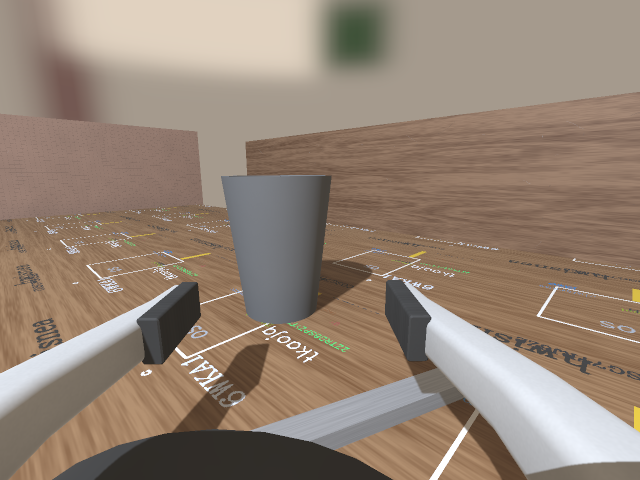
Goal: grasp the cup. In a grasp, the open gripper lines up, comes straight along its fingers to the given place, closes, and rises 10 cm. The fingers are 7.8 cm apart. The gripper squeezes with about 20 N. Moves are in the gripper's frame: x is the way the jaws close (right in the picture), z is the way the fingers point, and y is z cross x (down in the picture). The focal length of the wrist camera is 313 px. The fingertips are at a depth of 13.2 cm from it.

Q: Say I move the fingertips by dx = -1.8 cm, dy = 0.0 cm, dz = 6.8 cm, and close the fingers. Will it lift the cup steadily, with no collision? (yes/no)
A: no

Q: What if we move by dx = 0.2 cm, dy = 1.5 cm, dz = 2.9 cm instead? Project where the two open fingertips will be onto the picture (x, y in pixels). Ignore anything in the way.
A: [227, 304] and [376, 302]

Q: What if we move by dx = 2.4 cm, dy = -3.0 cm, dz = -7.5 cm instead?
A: [165, 309] and [624, 304]
